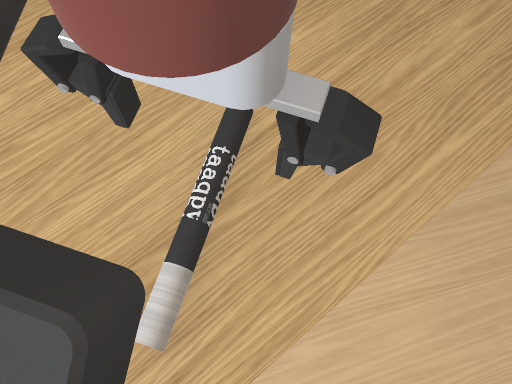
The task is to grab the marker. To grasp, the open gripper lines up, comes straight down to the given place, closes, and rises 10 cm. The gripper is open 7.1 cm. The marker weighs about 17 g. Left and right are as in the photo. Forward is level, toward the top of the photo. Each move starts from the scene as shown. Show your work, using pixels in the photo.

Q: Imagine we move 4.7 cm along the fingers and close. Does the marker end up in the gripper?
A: Open fingertips: (154, 160) and (274, 198)
Their height above the table: 0.7 cm
Way in: clear.
The fingers overlap it by 0.9 cm from their tips.
Width at the pads: 1.5 cm
Once gripped, the pads press on it head-on.
Weight: about 17 g
Center of mass: (198, 215), 2.3 cm horizontally from the middle of where it's gripped
The pads can hold that.
Answer: Yes

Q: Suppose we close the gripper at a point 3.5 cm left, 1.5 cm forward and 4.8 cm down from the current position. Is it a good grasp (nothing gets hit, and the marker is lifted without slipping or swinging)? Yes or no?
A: Open fingertips: (95, 138) and (210, 175)
Their height above the table: 0.6 cm
Way in: a finger hits the marker at (217, 158).
Answer: No

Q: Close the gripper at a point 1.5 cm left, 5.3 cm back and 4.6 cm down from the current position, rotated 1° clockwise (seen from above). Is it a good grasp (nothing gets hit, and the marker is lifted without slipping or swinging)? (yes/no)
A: Open fingertips: (117, 251) and (245, 299)
Their height above the table: 0.8 cm
Way in: clear.
The fingers overlap it by 0.9 cm from their tips.
Width at the pads: 1.6 cm
Once gripped, the pads press on it head-on.
Weight: about 17 g
Center of mass: (198, 215), 3.2 cm horizontally from the middle of where it's gripped
The pads can hold that.
Answer: yes

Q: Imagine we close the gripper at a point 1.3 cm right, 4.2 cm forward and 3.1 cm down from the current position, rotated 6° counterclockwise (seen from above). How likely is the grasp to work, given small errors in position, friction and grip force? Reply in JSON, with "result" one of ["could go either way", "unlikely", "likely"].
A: Open fingertips: (175, 86) and (299, 111)
Their height above the table: 2.3 cm
Way in: clear.
Between the pads: nothing. They close 0.7 cm short of it.
Answer: {"result": "unlikely"}

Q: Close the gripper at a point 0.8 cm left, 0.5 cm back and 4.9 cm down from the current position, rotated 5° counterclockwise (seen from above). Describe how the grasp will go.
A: Open fingertips: (138, 175) and (262, 203)
Their height above the table: 0.5 cm
Way in: clear.
The fingers overlap it by 1.1 cm from their tips.
Width at the pads: 1.5 cm
Once gripped, the pads press on it head-on.
Weight: about 17 g
Center of mass: (198, 215), 1.6 cm horizontally from the middle of where it's gripped
The pads can hold that.
Answer: It's held firmly, and lifts cleanly.
